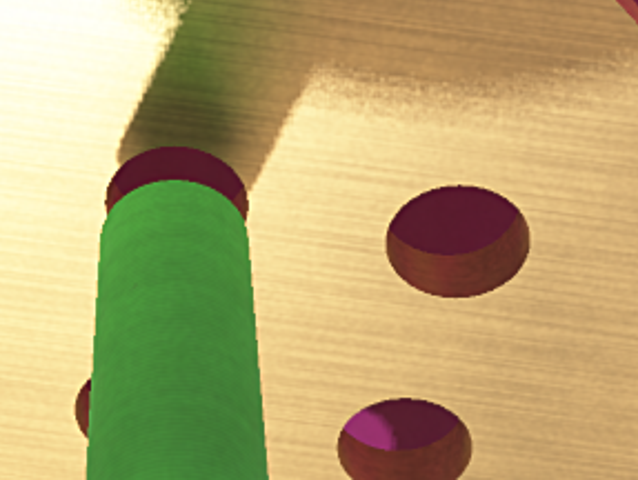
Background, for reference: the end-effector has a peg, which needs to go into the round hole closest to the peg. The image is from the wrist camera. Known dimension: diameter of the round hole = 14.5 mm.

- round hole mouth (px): [176, 204]
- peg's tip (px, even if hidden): [174, 236]
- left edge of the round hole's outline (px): [104, 200]
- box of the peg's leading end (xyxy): [111, 182, 237, 288]
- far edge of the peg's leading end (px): [171, 288]
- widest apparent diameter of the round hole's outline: 144 px
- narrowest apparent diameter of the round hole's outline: 114 px
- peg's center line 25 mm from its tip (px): [176, 451]
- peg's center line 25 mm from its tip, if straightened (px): [162, 468]
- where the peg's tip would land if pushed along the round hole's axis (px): [176, 186]
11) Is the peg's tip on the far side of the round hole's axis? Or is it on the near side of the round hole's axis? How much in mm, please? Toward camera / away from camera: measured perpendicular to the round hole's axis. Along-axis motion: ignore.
near side, 2.2 mm
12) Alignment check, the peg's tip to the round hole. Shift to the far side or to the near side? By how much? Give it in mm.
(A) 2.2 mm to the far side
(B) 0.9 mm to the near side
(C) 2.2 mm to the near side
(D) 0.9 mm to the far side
A
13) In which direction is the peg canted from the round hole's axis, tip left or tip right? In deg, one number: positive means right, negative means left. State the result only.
-2
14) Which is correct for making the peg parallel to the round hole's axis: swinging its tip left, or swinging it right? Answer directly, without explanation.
right
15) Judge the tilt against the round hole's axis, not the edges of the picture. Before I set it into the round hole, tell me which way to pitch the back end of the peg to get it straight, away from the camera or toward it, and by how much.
Away from the camera by 4°
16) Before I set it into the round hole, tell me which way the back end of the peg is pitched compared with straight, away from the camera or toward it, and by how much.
Toward the camera by 4°
